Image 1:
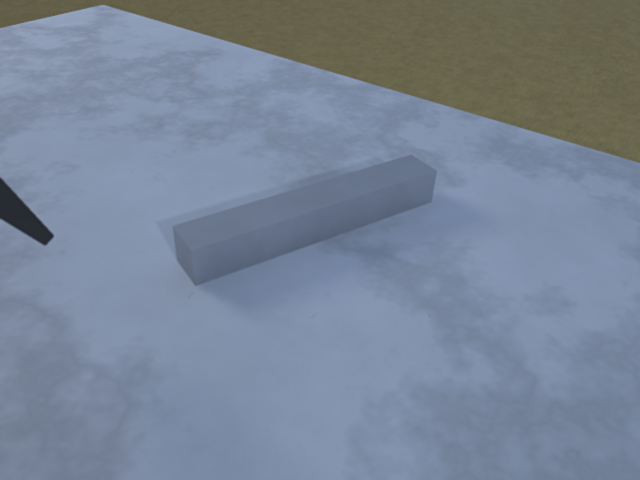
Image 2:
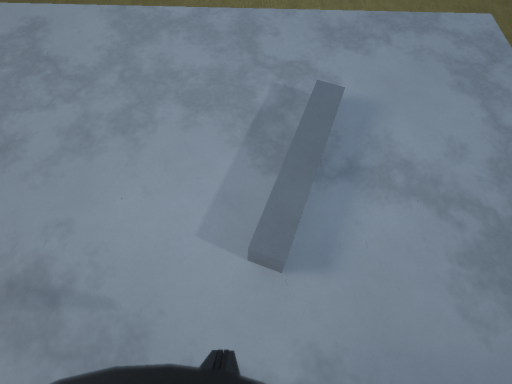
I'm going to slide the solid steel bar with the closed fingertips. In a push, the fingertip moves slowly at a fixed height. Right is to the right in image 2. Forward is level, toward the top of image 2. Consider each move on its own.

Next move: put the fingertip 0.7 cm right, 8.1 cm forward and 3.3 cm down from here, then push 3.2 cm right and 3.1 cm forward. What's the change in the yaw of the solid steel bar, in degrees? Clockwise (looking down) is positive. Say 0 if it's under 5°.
-14

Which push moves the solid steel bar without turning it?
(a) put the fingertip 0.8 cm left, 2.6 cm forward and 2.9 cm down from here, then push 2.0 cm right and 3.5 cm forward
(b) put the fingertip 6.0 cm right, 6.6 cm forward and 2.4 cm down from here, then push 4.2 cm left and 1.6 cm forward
(a)

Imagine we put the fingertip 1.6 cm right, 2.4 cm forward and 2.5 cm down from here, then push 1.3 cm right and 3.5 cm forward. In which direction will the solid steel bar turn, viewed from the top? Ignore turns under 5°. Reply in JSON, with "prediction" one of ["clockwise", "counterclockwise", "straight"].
{"prediction": "straight"}

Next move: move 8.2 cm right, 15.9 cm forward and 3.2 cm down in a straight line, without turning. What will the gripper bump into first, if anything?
The solid steel bar

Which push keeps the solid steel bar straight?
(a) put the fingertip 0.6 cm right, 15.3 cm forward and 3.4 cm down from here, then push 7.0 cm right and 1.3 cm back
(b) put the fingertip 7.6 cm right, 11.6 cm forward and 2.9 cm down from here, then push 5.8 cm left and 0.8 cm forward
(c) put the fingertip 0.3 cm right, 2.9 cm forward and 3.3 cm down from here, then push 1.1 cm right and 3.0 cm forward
(c)
